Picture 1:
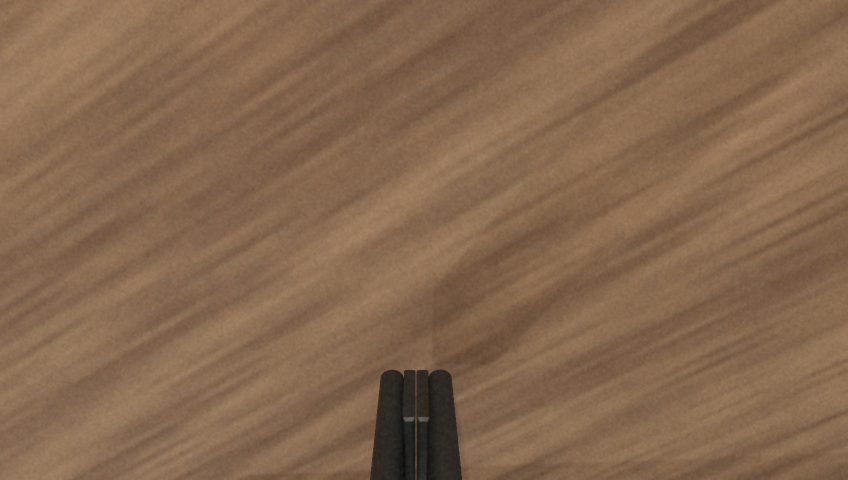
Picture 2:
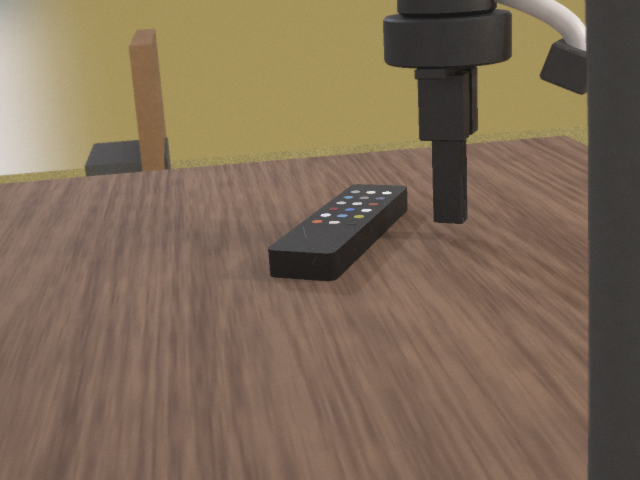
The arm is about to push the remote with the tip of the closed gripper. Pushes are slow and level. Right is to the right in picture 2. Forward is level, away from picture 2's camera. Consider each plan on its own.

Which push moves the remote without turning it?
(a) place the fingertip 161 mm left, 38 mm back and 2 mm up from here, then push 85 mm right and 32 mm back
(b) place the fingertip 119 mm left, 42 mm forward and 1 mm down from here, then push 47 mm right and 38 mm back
(b)

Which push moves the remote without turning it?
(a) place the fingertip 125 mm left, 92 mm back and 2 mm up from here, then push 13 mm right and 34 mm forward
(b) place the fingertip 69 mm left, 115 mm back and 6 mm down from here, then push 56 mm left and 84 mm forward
(a)

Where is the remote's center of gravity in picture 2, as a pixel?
(344, 227)

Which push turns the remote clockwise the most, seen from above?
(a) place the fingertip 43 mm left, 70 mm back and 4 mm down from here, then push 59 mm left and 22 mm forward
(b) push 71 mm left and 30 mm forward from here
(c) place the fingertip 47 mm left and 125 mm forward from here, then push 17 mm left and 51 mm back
(a)

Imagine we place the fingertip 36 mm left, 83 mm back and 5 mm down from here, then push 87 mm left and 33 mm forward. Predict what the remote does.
It slides, and turns clockwise by about 30° (seen from above).

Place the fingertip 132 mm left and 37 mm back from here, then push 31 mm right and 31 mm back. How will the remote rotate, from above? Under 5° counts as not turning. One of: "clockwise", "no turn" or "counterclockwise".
counterclockwise

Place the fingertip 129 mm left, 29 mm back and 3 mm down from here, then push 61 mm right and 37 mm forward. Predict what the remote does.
It slides, and turns counterclockwise by about 10° (seen from above).

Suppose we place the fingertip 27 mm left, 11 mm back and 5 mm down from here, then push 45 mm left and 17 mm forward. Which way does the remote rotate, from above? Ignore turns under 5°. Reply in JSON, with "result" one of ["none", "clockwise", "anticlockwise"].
{"result": "none"}

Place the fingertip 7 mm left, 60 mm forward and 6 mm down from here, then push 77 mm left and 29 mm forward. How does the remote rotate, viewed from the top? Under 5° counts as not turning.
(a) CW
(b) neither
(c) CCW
c

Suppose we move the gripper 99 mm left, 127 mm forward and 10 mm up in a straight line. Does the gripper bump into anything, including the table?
Yes.
